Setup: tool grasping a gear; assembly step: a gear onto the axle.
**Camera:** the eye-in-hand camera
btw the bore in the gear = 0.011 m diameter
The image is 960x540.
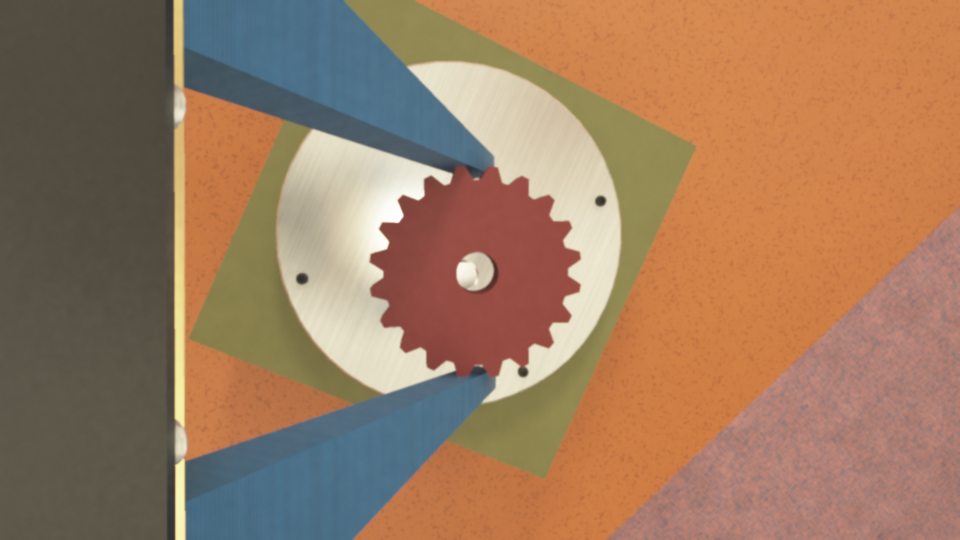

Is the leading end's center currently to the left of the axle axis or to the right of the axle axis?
right

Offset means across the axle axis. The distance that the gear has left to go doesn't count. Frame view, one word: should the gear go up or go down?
down

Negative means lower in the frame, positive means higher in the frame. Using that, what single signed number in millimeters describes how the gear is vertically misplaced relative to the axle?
+2.1 mm

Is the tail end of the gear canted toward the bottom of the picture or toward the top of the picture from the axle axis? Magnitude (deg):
0 degrees

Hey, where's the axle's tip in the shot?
[463, 276]

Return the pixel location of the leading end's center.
[473, 270]

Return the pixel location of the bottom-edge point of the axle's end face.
[463, 289]

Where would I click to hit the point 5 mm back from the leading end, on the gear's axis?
[475, 272]

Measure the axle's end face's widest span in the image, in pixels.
27 px

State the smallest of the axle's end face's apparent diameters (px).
27 px

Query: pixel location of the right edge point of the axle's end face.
[476, 276]

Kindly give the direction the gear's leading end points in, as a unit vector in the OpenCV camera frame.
[-0.12, -0.07, 0.99]

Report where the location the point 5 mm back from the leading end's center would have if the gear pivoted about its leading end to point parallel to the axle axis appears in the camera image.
[475, 272]

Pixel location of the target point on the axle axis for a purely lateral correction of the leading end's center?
[465, 278]

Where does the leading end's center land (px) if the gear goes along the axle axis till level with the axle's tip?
[471, 268]
